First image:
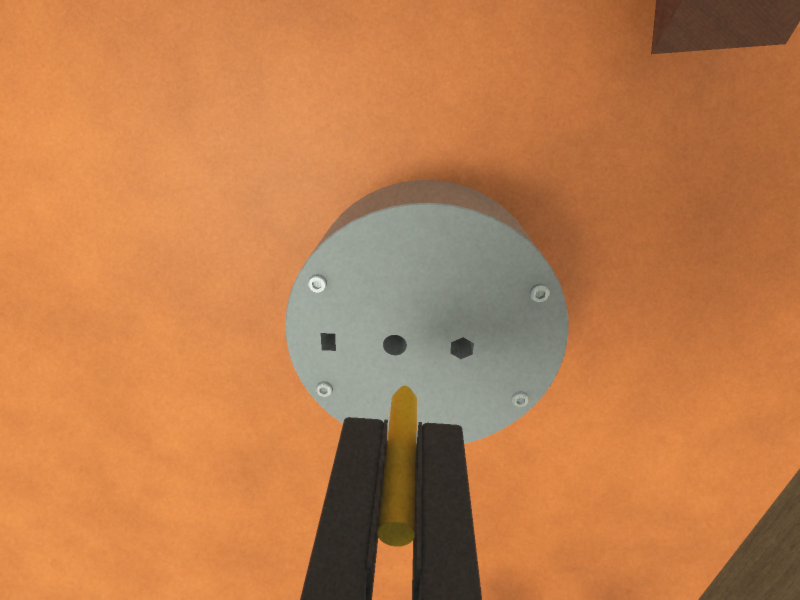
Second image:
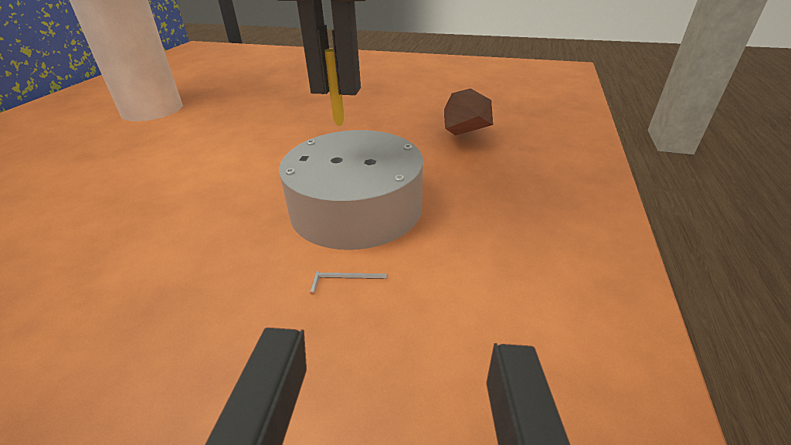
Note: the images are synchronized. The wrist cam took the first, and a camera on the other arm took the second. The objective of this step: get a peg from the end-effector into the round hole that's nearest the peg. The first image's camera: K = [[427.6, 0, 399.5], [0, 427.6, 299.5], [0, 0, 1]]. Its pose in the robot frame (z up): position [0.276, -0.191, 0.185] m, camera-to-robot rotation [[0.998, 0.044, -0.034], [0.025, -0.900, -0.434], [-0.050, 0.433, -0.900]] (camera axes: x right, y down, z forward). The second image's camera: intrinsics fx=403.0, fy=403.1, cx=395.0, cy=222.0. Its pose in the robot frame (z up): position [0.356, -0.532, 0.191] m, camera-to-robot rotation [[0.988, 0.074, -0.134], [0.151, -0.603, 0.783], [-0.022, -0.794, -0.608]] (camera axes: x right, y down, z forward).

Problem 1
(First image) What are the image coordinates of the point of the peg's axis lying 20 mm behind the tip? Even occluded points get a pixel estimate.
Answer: x=402, y=435
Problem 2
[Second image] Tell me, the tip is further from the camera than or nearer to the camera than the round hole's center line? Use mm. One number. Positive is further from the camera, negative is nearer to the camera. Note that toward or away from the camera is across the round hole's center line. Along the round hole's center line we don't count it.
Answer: -1.0
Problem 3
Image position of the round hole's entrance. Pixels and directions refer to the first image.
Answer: x=394, y=345
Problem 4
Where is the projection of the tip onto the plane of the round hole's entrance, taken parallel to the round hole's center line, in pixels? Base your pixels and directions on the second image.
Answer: x=343, y=160
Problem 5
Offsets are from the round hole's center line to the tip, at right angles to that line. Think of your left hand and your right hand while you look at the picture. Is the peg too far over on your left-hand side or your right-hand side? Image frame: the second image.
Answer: It's too far over on the right-hand side.
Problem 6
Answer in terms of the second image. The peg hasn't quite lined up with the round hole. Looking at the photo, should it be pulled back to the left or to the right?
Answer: It should be pulled back to the left.
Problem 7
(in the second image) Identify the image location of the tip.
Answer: x=339, y=124
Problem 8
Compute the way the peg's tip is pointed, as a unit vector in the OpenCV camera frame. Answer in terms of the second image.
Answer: [0.02, 0.79, 0.61]
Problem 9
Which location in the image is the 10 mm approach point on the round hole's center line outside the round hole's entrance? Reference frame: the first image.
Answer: x=393, y=359
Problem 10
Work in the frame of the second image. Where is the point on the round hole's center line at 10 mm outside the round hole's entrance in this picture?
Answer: x=335, y=148
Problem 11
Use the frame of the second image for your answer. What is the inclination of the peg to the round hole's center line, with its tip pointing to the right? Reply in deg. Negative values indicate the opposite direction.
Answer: -0.1
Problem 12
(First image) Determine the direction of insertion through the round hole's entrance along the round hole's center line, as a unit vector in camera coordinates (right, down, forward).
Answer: [0.05, -0.43, 0.90]
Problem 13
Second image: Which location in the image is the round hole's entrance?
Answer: x=336, y=160
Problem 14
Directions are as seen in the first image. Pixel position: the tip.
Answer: x=405, y=390
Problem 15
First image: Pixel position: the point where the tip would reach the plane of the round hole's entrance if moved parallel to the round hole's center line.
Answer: x=407, y=344
